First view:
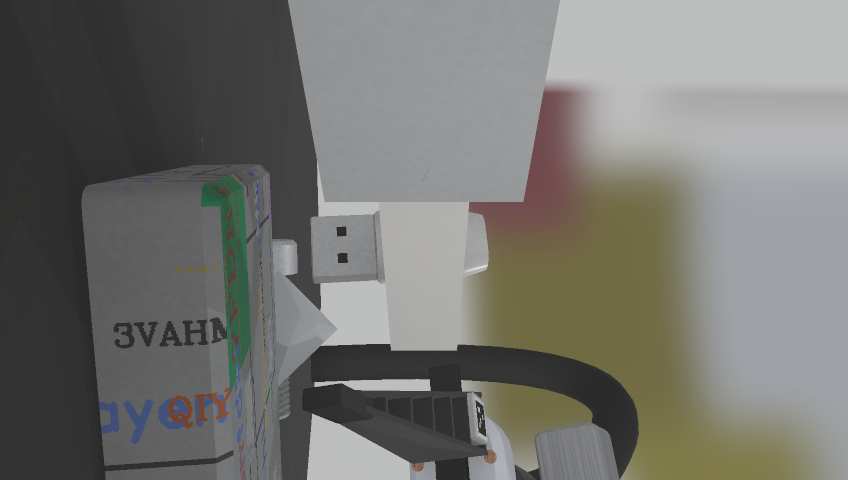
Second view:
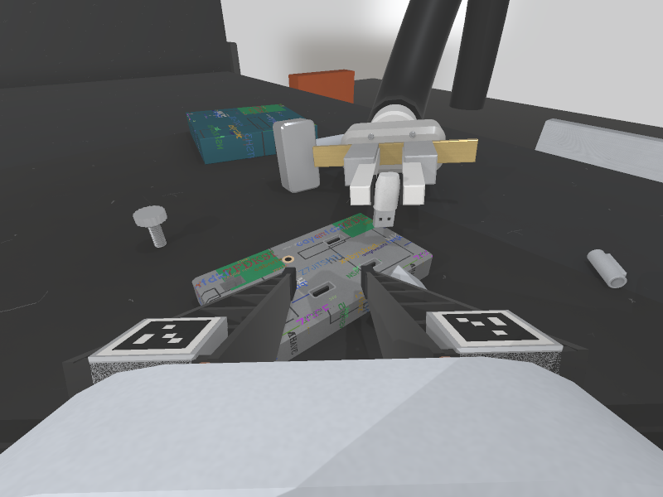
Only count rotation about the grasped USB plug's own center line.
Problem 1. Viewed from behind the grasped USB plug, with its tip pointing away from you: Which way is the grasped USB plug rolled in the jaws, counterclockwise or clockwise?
counterclockwise
